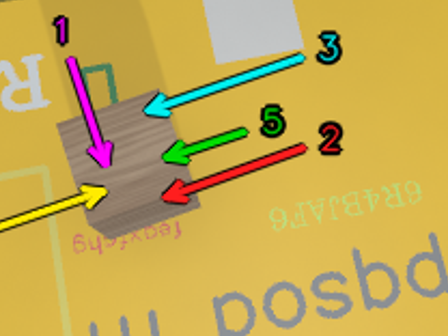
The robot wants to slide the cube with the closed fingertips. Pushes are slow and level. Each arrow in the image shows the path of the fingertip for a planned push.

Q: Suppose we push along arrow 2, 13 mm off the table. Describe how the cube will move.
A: It slides, and turns clockwise by about 35° (seen from above).
